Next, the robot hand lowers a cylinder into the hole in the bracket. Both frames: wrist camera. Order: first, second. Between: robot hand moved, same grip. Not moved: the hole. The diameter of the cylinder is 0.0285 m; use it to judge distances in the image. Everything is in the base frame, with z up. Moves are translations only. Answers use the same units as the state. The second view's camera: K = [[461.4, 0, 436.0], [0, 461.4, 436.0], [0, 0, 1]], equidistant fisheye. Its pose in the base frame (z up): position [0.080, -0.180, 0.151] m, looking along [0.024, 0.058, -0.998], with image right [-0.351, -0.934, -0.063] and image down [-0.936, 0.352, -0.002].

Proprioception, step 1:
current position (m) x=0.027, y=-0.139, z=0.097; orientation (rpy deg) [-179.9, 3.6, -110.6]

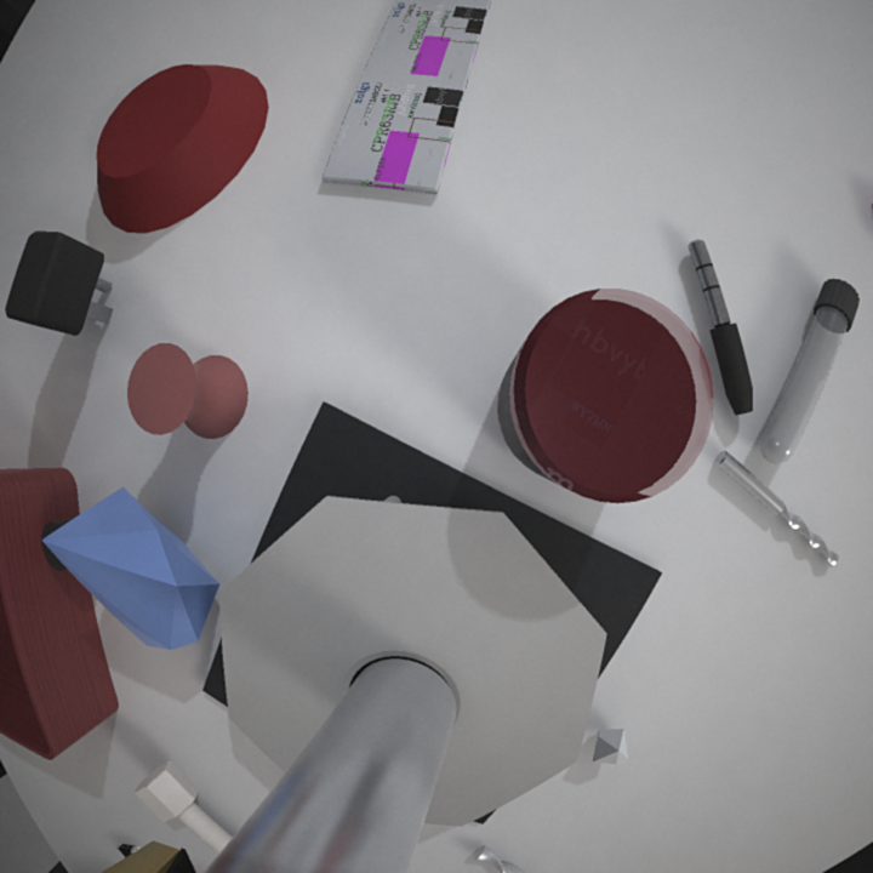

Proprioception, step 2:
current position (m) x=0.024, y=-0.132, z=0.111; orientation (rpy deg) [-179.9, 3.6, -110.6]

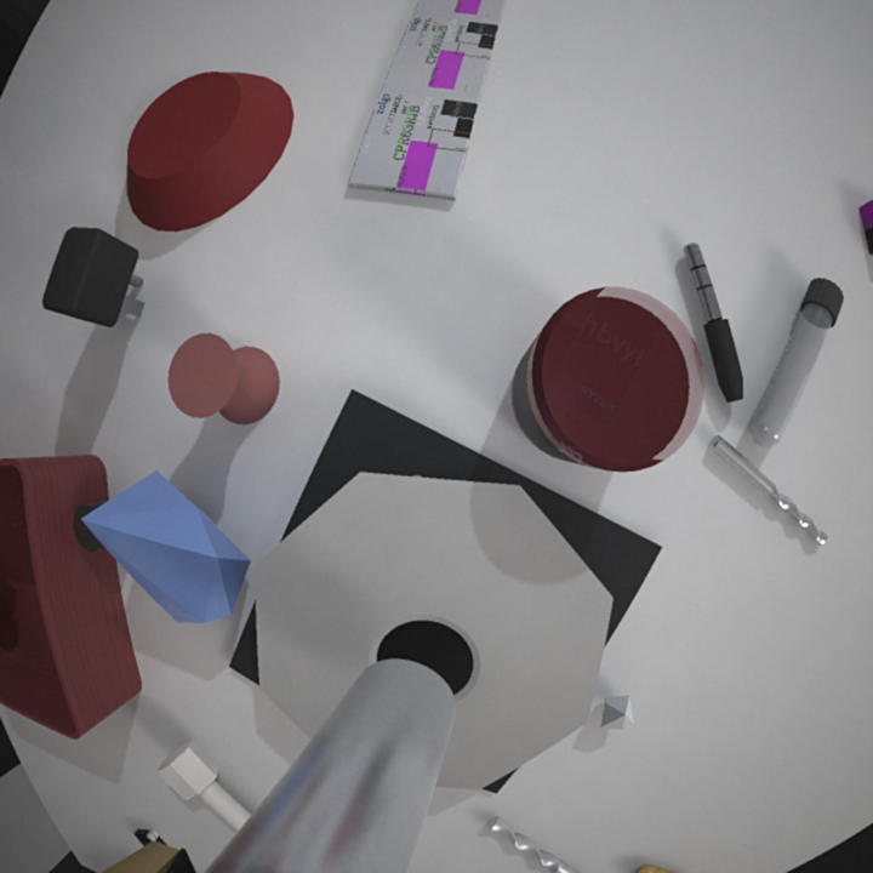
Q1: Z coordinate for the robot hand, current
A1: 0.111 m
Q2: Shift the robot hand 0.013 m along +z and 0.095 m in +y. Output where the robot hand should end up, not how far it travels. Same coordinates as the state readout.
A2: x=0.024, y=-0.037, z=0.124
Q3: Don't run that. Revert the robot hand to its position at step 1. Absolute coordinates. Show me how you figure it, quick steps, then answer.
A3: Now at x=0.024, y=-0.132, z=0.111
Move by x=0.003, y=-0.007, z=-0.014
x: 0.024 + 0.003 = 0.027
y: -0.132 - 0.007 = -0.139
z: 0.111 - 0.014 = 0.097
Final answer: x=0.027, y=-0.139, z=0.097
